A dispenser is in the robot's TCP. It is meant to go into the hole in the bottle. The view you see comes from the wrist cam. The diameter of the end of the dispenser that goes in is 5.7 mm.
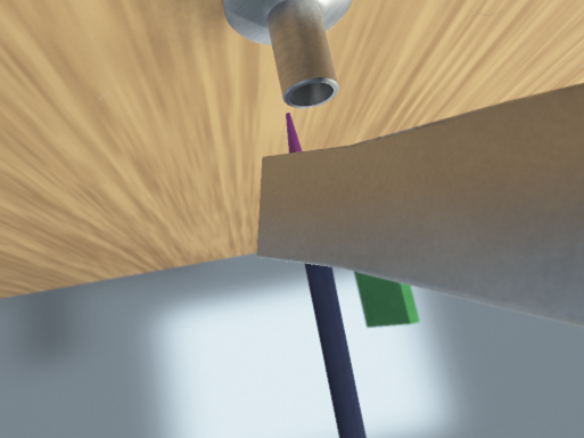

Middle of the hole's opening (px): (311, 95)
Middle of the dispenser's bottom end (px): (287, 113)
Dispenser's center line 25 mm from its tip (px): (308, 214)
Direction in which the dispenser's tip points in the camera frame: [-0.20, -0.98, 0.05]
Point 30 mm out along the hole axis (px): (339, 219)
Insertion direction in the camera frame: [-0.20, -0.95, 0.25]
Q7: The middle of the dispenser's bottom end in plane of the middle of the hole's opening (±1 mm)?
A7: Yes
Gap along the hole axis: 0.3 mm
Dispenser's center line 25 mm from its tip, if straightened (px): (308, 211)
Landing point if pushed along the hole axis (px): (287, 112)
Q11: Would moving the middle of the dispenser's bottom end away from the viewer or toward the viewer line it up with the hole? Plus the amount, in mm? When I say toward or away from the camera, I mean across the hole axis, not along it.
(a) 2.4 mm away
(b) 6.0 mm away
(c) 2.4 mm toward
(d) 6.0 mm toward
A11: d
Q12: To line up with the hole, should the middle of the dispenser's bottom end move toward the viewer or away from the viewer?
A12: Toward
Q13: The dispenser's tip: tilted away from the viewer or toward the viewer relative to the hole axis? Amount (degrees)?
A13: Toward, 12°
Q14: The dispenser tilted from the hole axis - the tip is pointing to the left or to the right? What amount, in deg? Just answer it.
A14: Right, 1°
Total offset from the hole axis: 8.7 mm
